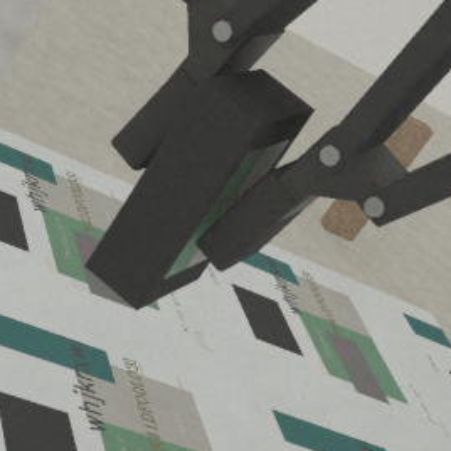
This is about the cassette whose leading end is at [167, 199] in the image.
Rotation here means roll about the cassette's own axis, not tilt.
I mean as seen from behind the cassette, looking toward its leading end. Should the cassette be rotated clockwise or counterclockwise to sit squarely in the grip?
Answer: counterclockwise
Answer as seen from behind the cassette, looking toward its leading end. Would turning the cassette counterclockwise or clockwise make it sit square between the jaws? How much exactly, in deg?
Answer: counterclockwise, 11°
